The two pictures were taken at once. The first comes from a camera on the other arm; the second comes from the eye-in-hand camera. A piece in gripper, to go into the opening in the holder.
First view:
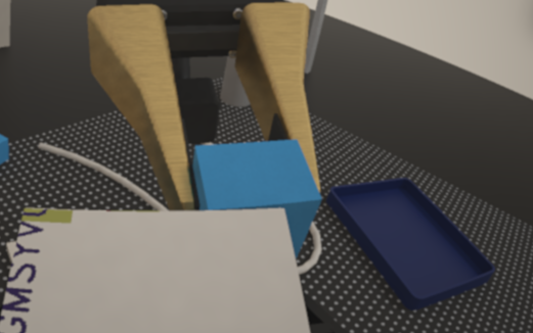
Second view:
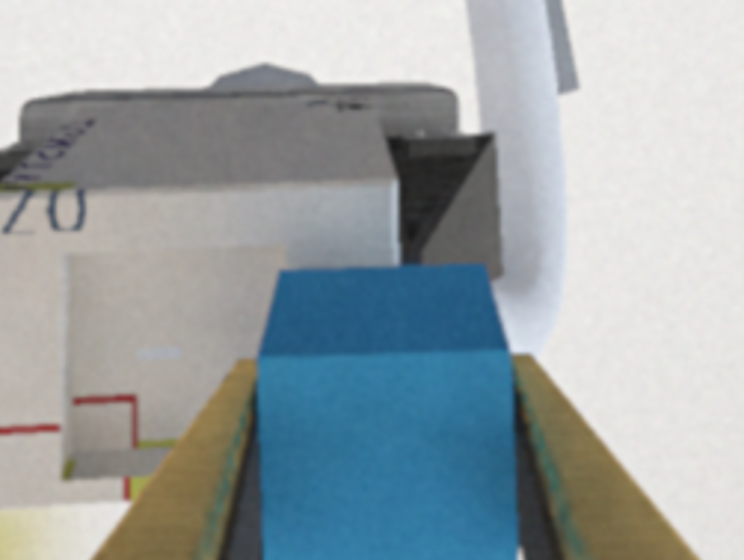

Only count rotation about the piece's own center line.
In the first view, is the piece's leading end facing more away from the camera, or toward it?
Toward
